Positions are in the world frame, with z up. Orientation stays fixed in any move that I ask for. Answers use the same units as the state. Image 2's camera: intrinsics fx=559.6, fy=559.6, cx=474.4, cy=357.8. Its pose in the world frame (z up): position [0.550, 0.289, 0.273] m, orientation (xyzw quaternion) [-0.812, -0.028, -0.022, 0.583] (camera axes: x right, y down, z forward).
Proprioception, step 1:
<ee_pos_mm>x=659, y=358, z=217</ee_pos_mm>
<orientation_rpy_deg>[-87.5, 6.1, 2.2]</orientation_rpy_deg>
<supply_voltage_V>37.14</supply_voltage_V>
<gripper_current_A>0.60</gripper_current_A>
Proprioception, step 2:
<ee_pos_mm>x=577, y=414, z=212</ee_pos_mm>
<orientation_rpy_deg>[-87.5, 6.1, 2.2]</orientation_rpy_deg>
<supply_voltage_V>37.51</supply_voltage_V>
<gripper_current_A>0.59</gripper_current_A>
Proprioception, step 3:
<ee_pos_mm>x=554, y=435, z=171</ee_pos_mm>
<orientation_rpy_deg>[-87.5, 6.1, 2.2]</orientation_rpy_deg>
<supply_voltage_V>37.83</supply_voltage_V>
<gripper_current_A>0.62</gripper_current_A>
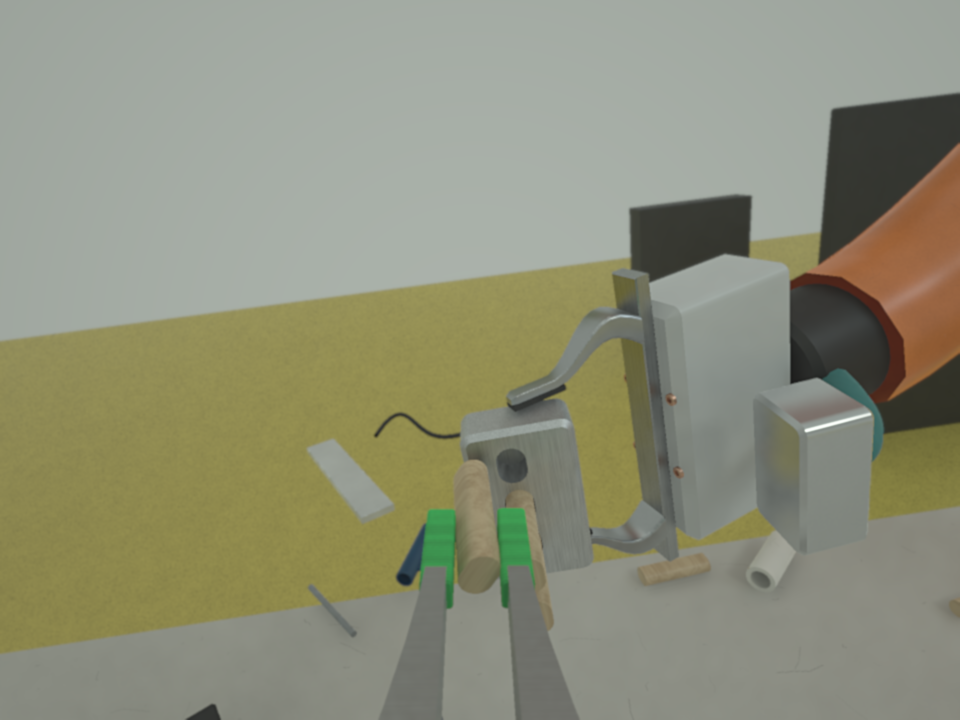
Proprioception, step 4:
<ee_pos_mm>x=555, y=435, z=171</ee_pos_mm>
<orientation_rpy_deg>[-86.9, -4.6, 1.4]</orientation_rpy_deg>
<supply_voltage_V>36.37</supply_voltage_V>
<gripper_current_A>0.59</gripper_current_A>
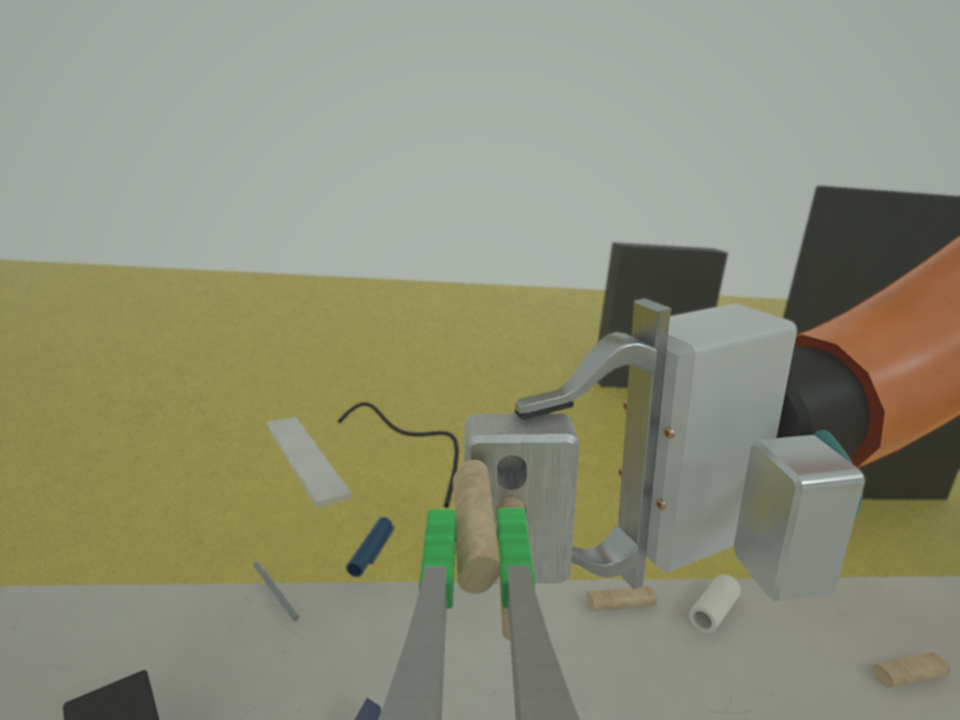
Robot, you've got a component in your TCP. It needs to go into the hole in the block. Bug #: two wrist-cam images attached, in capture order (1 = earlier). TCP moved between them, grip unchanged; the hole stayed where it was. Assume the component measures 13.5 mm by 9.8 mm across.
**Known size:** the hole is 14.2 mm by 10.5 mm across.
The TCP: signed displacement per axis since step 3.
x=1, y=0, z=0
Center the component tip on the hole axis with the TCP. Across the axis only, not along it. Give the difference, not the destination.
x=14, y=0, z=0
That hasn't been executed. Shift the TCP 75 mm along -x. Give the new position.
x=480, y=435, z=171
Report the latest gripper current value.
0.59 A
